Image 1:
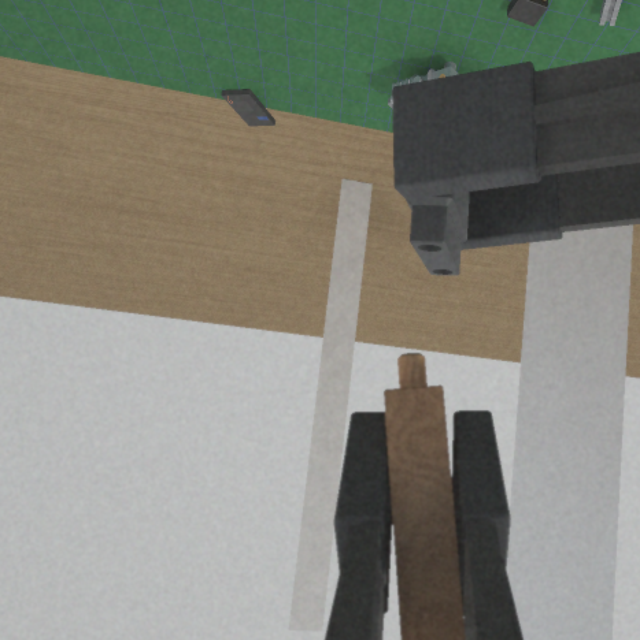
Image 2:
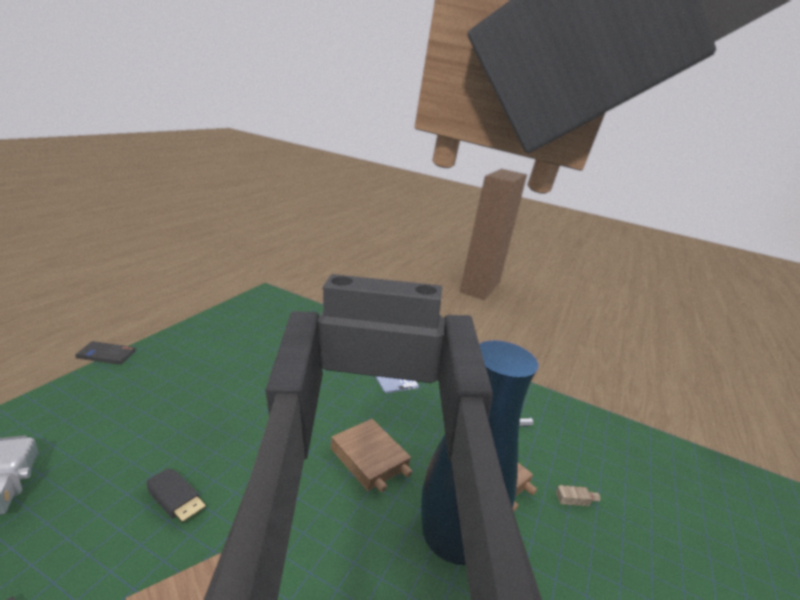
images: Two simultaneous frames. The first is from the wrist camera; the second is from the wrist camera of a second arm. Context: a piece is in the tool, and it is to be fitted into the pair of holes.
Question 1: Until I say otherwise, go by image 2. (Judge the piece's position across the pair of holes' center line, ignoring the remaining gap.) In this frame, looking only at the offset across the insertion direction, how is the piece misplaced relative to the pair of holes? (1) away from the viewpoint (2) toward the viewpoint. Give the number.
2
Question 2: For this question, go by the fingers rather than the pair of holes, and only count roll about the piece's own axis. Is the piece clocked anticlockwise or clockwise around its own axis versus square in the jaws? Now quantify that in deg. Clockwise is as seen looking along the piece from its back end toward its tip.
0°
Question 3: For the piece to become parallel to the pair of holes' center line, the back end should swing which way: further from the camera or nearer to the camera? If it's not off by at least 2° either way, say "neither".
Further
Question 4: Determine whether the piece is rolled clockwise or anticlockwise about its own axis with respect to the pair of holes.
Clockwise
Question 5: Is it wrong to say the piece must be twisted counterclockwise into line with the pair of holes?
No
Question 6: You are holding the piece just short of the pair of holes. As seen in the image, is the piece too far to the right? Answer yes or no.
Yes
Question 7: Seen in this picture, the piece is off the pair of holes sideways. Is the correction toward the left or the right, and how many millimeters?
Toward the left, 23.2 mm
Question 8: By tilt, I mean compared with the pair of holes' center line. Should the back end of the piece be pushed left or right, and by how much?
Left, 6°
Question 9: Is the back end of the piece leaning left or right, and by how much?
Right, 6°
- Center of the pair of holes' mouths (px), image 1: (436, 260)
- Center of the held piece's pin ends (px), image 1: (411, 368)
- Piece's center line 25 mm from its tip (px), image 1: (421, 486)
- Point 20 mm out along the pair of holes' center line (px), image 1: (432, 339)
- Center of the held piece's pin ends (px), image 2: (489, 177)
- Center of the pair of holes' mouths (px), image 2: (383, 285)
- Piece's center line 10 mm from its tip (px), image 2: (502, 132)
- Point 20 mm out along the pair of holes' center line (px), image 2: (386, 209)
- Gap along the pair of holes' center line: 29.6 mm
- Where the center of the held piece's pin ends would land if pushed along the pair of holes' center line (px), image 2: (473, 294)
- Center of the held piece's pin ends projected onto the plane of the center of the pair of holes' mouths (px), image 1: (420, 231)
